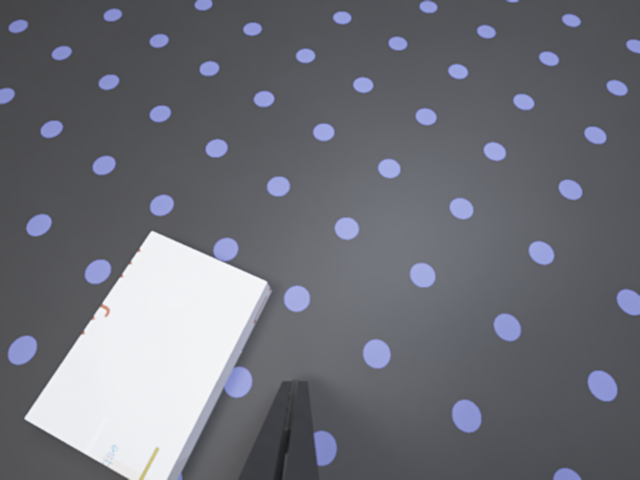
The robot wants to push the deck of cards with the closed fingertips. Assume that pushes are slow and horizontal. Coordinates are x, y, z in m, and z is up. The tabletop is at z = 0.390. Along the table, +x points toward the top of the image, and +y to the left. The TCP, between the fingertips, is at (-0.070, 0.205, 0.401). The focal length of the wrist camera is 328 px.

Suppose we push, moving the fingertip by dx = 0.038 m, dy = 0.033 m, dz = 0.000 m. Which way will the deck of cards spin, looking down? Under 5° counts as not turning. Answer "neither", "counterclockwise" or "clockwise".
counterclockwise
